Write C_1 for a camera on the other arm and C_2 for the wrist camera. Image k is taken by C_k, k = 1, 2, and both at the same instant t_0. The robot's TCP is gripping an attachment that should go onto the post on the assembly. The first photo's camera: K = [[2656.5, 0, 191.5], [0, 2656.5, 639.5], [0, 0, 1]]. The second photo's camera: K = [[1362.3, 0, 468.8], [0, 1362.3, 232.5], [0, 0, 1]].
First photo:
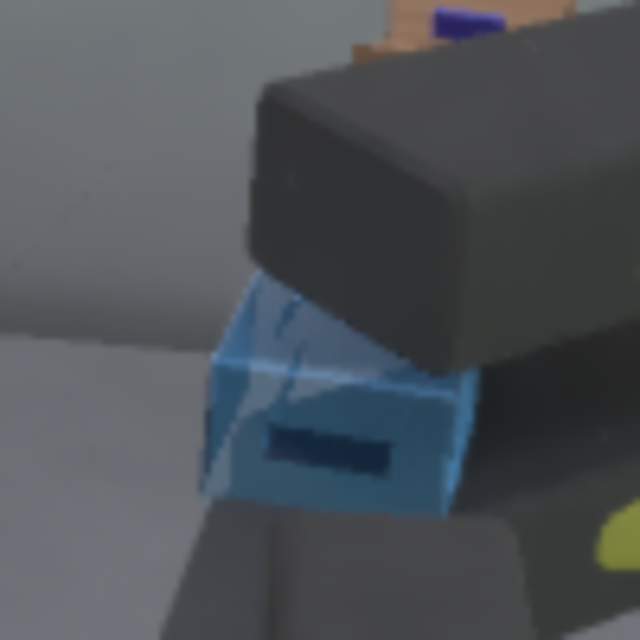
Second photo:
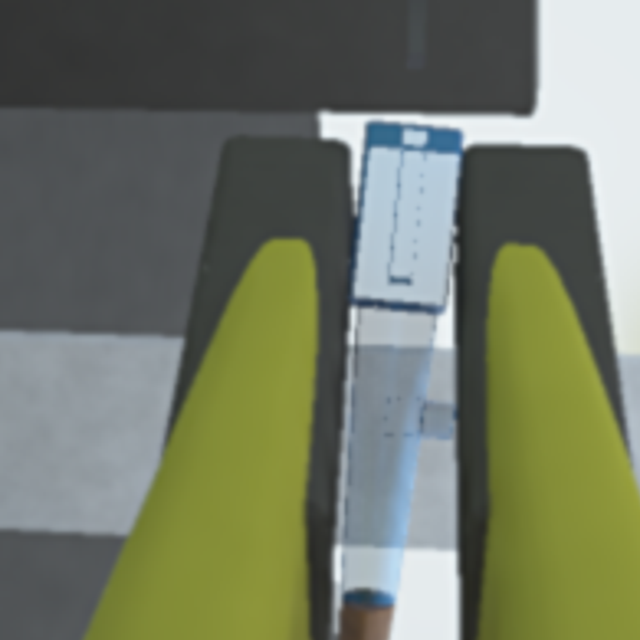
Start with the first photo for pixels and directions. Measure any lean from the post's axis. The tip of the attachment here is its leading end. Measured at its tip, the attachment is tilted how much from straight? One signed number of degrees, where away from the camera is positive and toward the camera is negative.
-4°

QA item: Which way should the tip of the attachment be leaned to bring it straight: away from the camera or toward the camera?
The tip should be leaned 4° away from the camera.

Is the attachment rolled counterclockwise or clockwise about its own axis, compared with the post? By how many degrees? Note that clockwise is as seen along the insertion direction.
0°

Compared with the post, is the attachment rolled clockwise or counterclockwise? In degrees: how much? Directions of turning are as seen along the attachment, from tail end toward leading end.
0°
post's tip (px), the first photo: (273, 516)
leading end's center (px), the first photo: (326, 450)
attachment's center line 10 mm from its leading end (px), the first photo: (359, 365)
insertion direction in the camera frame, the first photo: [-0.19, 0.53, -0.83]
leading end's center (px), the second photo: (414, 138)
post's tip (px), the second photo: (416, 60)
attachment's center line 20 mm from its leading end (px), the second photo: (387, 407)
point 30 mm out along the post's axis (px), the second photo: (406, 461)
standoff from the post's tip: 6 mm
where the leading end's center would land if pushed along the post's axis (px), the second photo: (416, 56)
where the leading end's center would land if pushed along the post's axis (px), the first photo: (304, 520)

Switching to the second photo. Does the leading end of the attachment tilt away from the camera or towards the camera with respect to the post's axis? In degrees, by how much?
1° away

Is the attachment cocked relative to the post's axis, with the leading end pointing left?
no

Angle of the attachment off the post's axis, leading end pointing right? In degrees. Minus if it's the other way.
4
